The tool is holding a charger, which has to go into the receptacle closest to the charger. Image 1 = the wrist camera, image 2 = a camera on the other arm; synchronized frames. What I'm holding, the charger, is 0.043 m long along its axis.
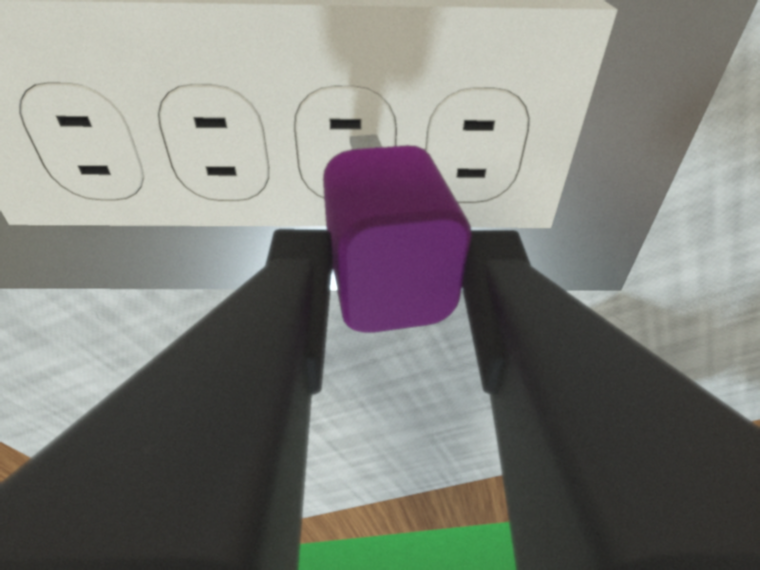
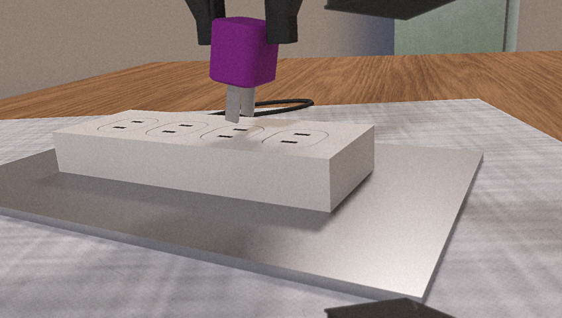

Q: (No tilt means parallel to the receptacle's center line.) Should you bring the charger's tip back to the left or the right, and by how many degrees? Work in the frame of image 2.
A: The right, 9°
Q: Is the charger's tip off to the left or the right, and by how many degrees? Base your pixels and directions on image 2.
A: The left, 9°
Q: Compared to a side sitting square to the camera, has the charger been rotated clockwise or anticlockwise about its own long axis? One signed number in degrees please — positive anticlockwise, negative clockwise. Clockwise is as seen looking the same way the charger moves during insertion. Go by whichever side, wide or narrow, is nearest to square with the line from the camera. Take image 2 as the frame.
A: -31
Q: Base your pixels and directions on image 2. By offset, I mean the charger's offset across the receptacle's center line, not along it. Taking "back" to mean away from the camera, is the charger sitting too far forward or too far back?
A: too far forward
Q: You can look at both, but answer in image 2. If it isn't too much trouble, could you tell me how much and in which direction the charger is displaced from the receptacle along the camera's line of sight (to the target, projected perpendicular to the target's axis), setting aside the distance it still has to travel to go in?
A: 2.4 mm toward the camera
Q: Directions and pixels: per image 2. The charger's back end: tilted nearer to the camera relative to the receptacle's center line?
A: Yes
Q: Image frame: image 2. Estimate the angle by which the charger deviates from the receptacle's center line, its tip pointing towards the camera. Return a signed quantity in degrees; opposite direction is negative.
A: -6
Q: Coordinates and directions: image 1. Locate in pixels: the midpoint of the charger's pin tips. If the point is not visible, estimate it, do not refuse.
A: (363, 163)
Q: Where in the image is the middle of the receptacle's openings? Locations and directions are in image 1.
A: (346, 149)
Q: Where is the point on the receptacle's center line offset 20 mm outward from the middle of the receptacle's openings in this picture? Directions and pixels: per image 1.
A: (342, 192)
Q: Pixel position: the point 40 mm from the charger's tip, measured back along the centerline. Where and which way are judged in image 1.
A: (402, 271)
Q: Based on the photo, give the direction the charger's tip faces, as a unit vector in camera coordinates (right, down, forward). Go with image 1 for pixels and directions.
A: [-0.20, -0.66, 0.73]
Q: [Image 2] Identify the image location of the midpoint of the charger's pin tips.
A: (239, 118)
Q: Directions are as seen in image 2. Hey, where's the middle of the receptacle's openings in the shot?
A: (232, 133)
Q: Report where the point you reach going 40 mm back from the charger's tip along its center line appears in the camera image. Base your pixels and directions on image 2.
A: (247, 27)
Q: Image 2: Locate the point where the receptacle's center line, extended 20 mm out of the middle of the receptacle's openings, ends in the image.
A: (229, 89)
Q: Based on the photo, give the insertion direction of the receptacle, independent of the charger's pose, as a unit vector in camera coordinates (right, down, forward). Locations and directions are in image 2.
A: [0.05, 0.95, 0.30]
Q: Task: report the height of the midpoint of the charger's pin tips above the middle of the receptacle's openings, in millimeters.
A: 6.9 mm
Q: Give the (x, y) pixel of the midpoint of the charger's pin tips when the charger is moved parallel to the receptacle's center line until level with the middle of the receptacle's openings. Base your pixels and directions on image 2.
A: (240, 133)
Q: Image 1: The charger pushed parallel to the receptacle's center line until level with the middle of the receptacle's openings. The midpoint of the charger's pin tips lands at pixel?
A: (363, 149)
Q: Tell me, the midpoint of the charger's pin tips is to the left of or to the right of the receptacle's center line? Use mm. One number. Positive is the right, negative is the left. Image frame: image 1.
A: 4.2
